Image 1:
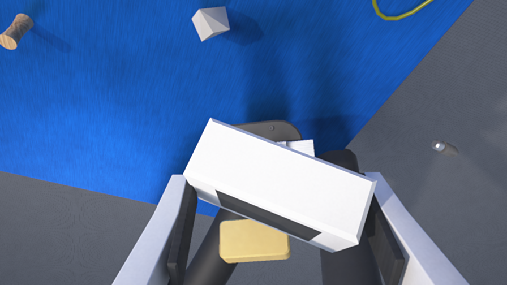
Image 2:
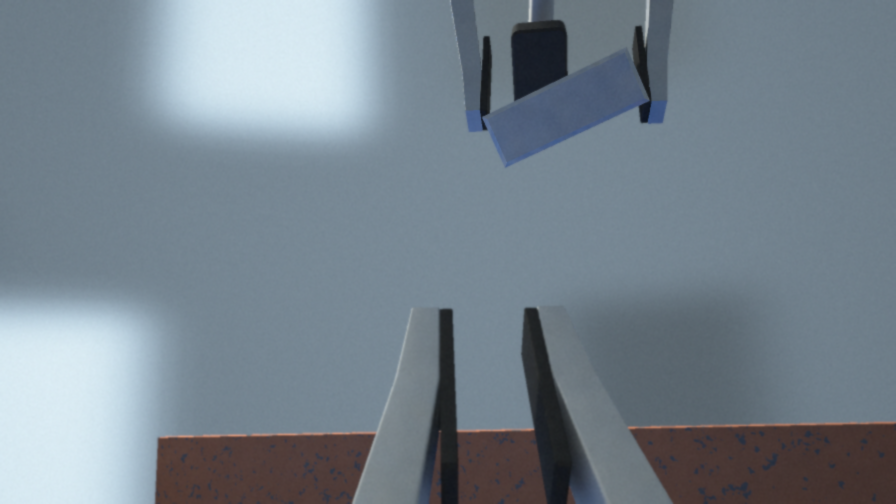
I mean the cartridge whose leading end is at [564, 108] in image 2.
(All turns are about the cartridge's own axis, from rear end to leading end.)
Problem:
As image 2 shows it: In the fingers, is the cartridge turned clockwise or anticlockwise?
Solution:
Anticlockwise
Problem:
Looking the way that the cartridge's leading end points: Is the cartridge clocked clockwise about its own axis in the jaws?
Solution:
Yes
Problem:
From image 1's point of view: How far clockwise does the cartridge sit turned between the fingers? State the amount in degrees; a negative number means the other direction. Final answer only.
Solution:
23
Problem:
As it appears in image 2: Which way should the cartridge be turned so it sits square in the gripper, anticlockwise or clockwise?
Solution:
Clockwise
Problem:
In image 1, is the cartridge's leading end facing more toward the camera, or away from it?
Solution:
Away
